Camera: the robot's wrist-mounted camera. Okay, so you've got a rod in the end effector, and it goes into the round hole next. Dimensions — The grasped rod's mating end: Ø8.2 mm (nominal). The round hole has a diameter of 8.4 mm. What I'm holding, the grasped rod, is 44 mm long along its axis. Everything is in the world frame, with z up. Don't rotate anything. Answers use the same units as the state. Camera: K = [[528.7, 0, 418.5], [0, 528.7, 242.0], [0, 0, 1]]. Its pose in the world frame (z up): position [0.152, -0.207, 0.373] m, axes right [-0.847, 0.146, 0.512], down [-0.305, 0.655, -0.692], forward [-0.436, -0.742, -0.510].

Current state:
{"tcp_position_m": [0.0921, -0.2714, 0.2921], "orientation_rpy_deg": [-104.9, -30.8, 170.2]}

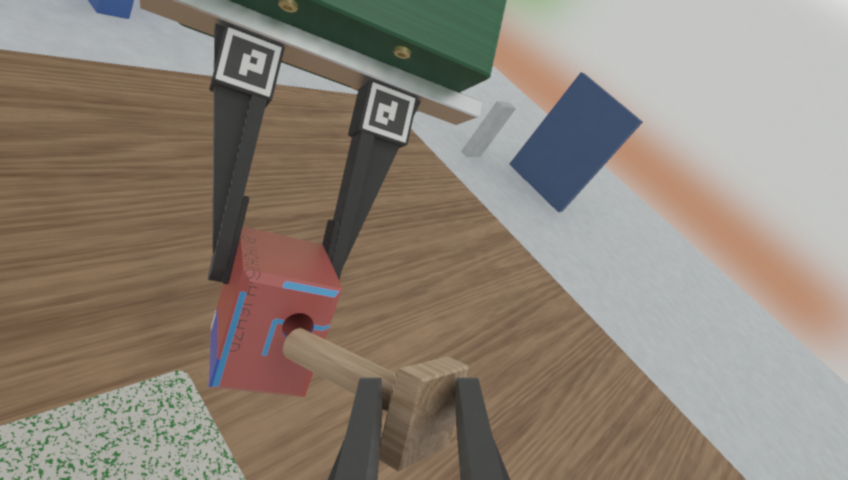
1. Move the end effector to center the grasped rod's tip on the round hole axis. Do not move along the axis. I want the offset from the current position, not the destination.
[-0.0006, -0.0007, 0.0017]
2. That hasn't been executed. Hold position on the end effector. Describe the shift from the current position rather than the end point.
[0.0000, 0.0000, 0.0000]
